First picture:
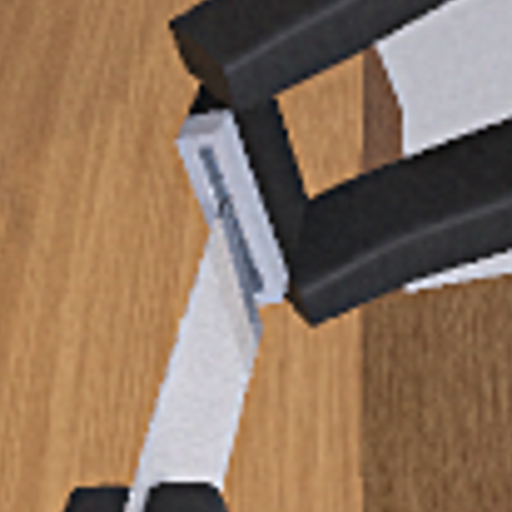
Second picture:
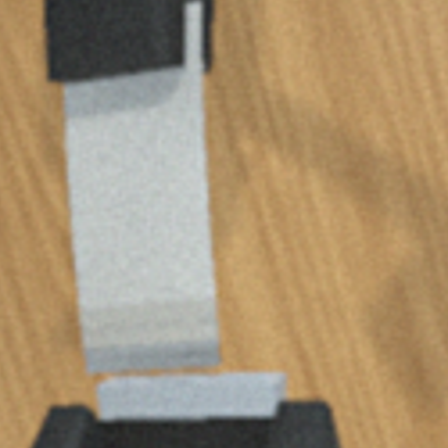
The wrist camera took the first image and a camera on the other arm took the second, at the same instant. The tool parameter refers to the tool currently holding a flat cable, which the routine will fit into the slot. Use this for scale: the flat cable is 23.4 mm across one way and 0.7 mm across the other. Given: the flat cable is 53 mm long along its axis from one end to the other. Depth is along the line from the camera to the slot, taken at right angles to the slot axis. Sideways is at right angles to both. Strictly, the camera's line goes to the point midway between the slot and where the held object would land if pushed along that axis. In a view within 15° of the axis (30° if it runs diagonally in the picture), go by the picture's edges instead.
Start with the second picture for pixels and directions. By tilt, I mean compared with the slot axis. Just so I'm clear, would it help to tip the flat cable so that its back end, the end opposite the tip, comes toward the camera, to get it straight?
Yes
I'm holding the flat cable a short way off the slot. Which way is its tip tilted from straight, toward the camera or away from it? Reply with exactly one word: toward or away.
toward
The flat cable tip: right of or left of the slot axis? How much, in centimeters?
Left, 0.6 cm
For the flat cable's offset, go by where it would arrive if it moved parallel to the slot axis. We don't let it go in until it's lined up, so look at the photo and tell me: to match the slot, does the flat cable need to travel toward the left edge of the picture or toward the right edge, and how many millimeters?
Toward the right edge, 6 mm
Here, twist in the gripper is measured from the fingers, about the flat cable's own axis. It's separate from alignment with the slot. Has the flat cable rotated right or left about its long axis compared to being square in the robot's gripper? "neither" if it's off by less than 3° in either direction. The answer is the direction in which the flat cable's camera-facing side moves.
neither
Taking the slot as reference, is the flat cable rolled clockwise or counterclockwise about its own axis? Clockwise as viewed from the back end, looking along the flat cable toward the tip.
Clockwise
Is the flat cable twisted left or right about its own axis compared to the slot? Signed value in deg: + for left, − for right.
6
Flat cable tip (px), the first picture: x=242, y=266
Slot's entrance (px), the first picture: x=231, y=224
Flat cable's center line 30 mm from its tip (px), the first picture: x=193, y=442
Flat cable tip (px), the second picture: x=152, y=369
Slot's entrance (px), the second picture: x=189, y=378
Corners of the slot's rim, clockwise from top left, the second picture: x=113, y=382, x=118, y=379, x=269, y=375, x=265, y=378
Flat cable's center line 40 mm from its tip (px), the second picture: x=131, y=103
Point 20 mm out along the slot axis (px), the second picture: x=179, y=244
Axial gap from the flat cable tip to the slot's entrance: 0.2 cm
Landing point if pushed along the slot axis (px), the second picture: x=153, y=380
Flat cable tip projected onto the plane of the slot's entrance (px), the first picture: x=245, y=258
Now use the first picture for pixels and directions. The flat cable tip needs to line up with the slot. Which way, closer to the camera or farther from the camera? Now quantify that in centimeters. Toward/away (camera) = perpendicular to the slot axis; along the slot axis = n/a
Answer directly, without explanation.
Closer, 0.5 cm
